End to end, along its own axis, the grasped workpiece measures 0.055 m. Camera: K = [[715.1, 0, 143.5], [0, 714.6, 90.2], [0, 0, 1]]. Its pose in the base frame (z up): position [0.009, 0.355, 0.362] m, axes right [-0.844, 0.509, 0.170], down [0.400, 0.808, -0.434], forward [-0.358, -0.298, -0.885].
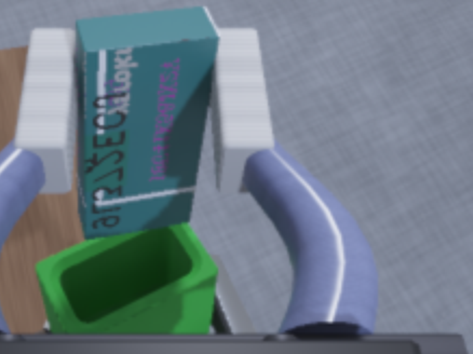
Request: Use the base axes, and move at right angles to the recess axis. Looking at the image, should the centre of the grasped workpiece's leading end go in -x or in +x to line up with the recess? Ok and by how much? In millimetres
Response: +x, 5.4 mm
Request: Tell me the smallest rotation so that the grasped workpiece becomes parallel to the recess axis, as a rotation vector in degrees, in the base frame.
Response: [-3, 5, 2]
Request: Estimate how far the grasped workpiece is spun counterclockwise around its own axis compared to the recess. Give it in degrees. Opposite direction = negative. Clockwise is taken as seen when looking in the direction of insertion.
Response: -14
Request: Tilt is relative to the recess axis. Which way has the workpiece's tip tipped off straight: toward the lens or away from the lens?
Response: Toward the lens, by 5°.
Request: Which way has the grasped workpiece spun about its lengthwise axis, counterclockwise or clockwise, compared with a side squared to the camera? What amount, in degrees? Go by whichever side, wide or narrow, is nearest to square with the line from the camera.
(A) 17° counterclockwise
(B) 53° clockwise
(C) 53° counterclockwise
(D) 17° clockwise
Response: A
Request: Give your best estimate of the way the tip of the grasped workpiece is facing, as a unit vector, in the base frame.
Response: [0.10, 0.36, -0.93]
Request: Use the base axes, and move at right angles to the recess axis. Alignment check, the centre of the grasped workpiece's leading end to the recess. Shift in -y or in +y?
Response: +y
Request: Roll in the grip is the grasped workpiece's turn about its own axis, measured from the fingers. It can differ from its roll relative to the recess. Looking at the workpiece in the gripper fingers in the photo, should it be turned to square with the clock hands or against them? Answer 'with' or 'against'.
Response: with
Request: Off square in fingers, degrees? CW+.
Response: -14°
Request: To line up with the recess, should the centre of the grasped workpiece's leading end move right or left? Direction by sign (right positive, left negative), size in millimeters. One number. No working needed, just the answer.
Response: -2.1
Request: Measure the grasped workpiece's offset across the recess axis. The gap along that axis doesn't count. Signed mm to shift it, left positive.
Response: 2.1 mm
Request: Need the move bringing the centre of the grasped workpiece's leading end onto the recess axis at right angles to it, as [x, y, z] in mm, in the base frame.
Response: [5.4, 4.9, 1.7]
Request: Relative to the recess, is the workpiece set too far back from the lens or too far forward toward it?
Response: Too far back from the lens, 7.2 mm.
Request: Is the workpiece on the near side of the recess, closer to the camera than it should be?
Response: No
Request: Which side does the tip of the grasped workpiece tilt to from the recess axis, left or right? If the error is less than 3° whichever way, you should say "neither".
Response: Left
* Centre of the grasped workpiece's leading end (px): (133, 215)
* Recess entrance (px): (126, 267)
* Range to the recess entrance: 17.5 cm
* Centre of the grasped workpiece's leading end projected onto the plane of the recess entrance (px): (134, 240)
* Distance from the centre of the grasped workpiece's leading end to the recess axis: 7.5 mm
